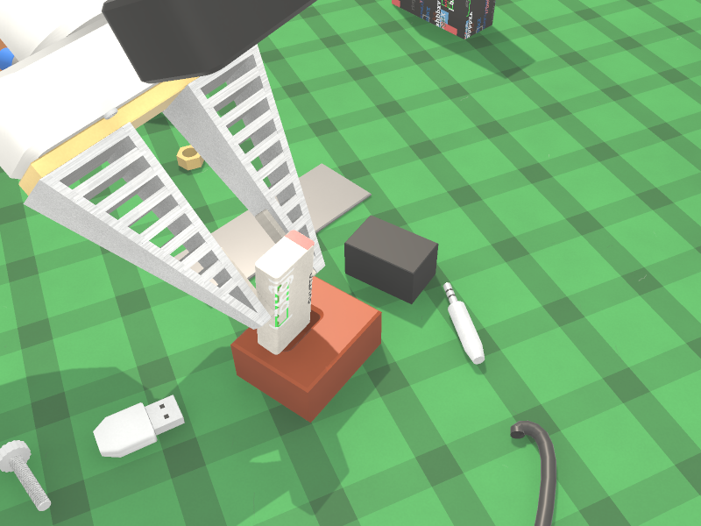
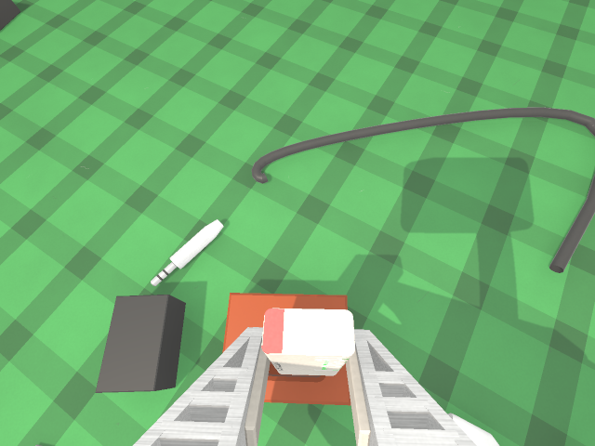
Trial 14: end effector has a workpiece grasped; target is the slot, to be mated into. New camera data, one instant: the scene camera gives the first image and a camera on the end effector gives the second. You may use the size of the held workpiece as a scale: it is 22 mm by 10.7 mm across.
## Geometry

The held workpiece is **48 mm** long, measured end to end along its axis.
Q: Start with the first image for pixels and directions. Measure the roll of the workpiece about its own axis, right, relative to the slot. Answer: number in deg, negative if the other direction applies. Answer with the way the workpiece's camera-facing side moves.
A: 0

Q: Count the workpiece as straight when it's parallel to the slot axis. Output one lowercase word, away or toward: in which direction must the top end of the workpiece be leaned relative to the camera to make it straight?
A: away

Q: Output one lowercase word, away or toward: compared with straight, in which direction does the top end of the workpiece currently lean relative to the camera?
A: toward

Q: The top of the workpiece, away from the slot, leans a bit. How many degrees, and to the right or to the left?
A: 4° to the right

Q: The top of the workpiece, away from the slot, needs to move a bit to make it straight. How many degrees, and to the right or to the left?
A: 4° to the left

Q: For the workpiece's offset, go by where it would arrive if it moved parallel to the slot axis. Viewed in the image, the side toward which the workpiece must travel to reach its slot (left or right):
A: Right

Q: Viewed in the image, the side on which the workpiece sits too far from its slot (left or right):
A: Left

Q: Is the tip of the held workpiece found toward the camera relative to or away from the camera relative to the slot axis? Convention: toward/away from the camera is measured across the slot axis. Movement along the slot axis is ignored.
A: toward

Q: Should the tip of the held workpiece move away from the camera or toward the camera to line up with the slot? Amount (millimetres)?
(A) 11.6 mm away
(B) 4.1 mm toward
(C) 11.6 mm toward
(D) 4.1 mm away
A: D
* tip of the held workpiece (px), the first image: [284, 331]
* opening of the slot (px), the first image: [293, 325]
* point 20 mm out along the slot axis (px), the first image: [289, 292]
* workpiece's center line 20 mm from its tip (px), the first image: [284, 300]
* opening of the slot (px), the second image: [292, 359]
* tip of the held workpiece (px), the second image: [307, 359]
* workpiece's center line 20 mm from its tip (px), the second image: [307, 350]
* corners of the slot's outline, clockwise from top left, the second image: [263, 341], [323, 342], [323, 377], [260, 375]
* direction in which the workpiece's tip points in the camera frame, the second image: [0.02, 0.52, 0.85]
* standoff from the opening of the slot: 1.9 mm
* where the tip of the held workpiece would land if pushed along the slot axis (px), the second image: [307, 359]
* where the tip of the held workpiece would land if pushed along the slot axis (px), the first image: [284, 334]

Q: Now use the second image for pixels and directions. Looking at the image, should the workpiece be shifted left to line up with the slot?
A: Yes

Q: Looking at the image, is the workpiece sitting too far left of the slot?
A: No
